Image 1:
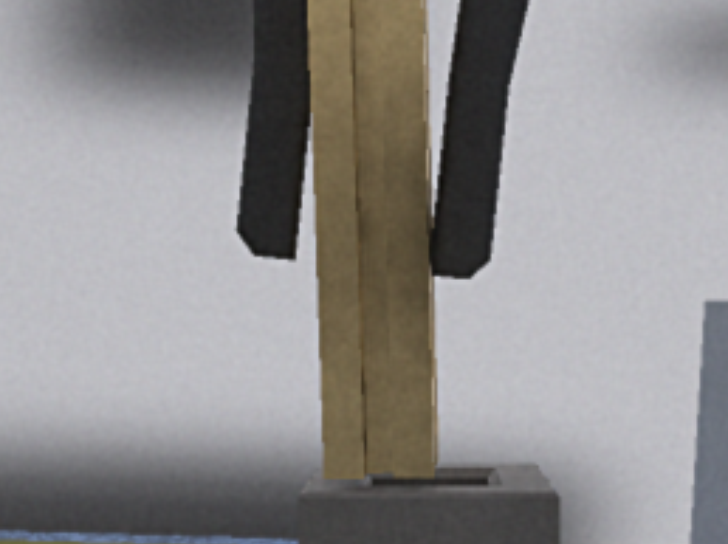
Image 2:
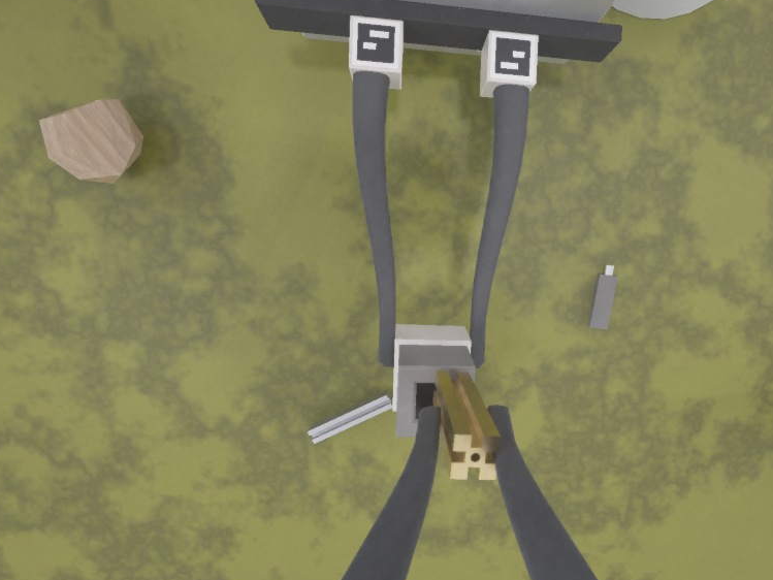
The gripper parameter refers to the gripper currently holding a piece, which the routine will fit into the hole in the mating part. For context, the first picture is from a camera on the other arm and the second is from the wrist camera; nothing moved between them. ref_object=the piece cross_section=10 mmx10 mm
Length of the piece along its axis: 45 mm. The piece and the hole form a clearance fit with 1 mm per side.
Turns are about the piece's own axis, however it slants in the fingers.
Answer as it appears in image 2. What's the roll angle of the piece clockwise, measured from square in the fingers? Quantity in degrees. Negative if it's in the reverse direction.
7

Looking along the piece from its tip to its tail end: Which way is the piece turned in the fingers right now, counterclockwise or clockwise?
counterclockwise

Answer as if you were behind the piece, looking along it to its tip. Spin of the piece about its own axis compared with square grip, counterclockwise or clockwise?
clockwise
